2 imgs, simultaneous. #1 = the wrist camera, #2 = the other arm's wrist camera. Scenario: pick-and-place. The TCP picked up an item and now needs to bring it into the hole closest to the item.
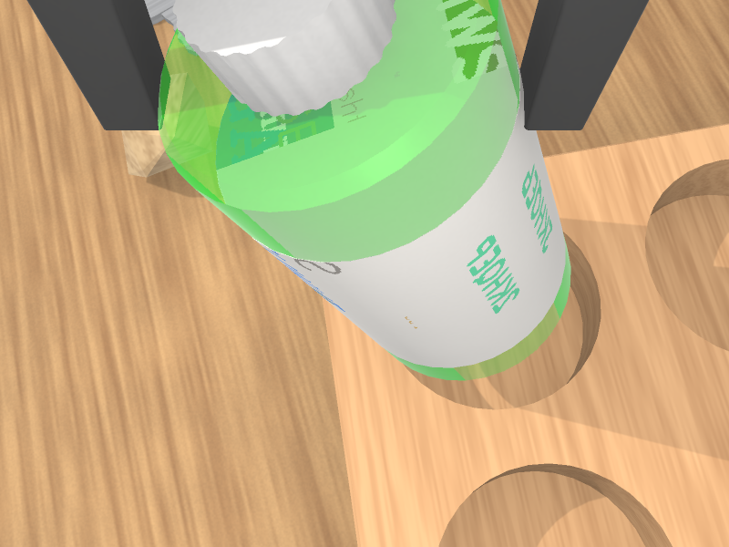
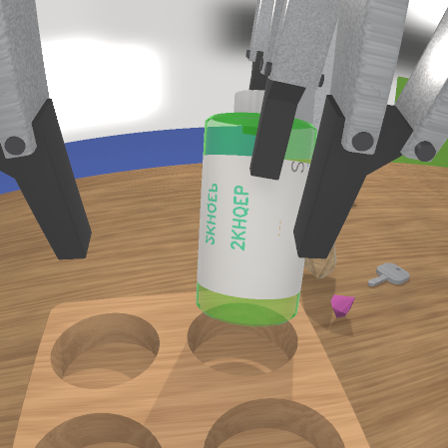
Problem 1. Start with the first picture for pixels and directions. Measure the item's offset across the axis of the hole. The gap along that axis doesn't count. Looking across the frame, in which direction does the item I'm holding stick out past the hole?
To the left.
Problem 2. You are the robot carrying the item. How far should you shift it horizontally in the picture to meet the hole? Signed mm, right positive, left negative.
+7.1 mm
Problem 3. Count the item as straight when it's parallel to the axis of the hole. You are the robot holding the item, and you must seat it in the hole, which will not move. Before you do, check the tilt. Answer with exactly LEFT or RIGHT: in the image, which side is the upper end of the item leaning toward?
LEFT
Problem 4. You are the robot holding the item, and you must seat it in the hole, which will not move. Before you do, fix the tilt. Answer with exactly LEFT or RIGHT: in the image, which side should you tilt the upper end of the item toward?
RIGHT
